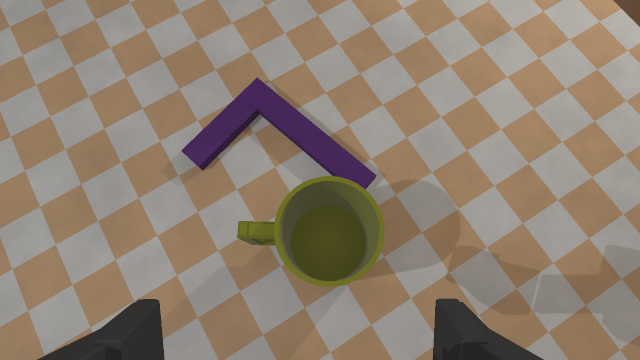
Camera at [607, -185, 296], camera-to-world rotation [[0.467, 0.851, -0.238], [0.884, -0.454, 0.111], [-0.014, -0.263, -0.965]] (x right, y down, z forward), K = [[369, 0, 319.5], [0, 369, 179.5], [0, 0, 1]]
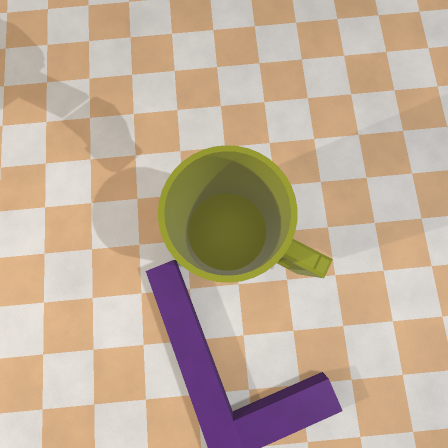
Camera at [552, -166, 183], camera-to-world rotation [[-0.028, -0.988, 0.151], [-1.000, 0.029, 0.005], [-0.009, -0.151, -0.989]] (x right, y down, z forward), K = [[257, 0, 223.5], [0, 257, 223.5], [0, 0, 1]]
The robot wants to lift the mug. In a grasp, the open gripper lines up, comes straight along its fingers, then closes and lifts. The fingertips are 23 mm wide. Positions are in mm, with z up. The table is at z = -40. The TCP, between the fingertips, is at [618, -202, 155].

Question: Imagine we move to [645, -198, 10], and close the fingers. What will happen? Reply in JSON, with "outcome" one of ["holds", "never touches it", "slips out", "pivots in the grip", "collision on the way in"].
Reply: {"outcome": "never touches it"}

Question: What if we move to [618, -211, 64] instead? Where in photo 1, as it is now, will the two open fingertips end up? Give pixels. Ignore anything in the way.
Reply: [214, 318] and [378, 318]
